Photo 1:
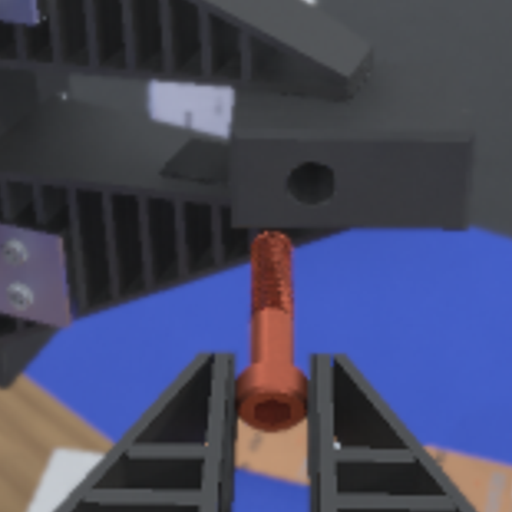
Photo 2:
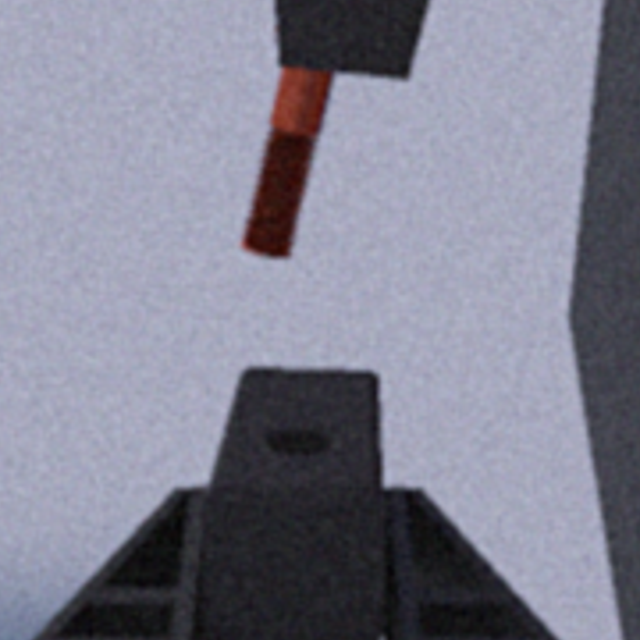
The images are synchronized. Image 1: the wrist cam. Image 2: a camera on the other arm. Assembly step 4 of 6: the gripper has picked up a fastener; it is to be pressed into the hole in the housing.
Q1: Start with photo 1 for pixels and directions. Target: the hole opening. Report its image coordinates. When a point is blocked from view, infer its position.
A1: (311, 185)

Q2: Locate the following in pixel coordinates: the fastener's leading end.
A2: (271, 246)

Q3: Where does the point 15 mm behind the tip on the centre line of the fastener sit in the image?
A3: (272, 350)

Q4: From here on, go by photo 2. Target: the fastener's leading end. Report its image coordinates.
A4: (265, 252)

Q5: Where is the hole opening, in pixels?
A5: (302, 440)

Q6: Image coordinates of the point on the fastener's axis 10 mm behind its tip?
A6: (291, 143)

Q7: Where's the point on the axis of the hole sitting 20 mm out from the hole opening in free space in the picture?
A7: (306, 229)

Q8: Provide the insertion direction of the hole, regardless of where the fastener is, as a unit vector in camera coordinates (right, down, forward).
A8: [-0.02, 1.00, 0.06]

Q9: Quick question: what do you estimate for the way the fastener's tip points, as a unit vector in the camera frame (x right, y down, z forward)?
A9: [-0.23, 0.97, 0.04]

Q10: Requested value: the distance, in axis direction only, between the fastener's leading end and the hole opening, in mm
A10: 19.1 mm

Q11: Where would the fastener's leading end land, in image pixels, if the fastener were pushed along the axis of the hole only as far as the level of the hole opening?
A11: (262, 461)

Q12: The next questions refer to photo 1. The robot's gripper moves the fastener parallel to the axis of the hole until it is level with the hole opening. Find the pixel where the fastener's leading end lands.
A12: (274, 162)

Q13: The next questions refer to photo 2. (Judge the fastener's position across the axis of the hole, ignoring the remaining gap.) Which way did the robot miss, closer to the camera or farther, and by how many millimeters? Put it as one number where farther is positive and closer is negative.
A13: -4.9 mm

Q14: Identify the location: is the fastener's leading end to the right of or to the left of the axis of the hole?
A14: left

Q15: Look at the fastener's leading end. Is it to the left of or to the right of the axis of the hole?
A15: left

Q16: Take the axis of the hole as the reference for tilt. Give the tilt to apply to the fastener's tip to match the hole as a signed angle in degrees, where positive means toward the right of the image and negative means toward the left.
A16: +13°

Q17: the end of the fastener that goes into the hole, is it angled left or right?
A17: left
